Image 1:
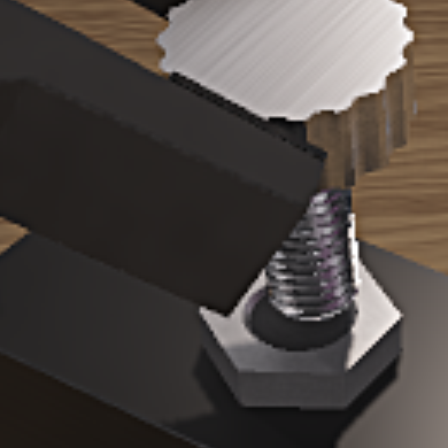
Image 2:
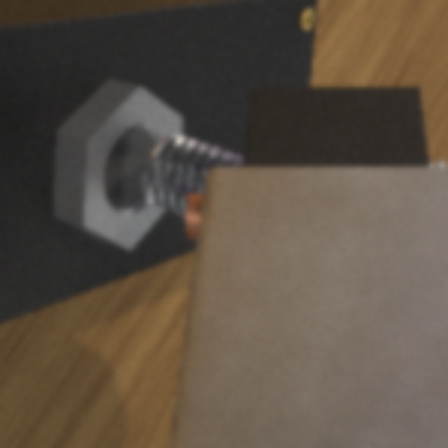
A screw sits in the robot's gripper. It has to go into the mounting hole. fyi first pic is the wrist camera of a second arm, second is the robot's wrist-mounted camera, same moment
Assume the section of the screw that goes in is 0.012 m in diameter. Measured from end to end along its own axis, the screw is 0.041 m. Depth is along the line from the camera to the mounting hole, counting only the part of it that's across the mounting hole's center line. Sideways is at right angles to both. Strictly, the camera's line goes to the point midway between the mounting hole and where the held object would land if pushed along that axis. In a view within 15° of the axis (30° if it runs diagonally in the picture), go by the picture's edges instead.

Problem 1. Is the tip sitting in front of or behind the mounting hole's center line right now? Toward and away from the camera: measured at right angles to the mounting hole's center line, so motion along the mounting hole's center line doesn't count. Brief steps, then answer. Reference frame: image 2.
Image 2: tip at x=164, y=168, mounting hole at x=134, y=169
Image 1: tip at x=314, y=289, mounting hole at x=300, y=313
Let g be the gap along the axis, d the offset away from image 2's camera, and s the offset downward in image 2
s ≈ -1.4 mm
In image 2 it looks 4.2 mm out along the axis: 0.81 g + 0.59 d = 4.2
In image 1 it looks 2.9 mm out along the axis: 0.76 g - 0.55 d - 0.34 s = 2.9
Solving: g = 4.2 mm, d = 1.4 mm
So: behind
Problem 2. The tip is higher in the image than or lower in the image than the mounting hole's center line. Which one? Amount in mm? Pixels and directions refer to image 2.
higher, 1.4 mm
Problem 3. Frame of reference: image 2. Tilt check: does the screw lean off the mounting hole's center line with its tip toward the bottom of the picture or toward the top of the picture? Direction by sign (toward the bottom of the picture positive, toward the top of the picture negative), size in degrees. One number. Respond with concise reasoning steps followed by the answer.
Tip at x=164, y=168
10 mm back along its center line: x=219, y=189
If it were straight, that would be at x=218, y=183
The difference has a component of 6.3 px toward the bottom of the picture
At about 6.67 px/mm, that's 6.3 / 6.67 = 0.9 mm
Its rear end leans asin(0.9 / 10) = 5° that way, so its tip points toward the top of the picture
So: -5
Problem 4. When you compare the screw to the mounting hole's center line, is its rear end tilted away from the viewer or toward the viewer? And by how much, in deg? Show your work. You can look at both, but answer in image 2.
Tip at x=164, y=168
10 mm back along its center line: x=219, y=189
If it were straight, that would be at x=218, y=183
The difference has a component of 2.6 px away from the viewer
At about 3.62 px/mm, that's 2.6 / 3.62 = 0.7 mm
Its rear end leans asin(0.7 / 10) = 4° that way, so its tip points toward the viewer
So: away, 4 deg
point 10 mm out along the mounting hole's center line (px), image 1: x=296, y=253
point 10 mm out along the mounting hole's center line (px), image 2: x=187, y=184
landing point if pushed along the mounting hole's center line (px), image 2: x=142, y=162
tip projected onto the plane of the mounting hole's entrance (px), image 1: x=315, y=314
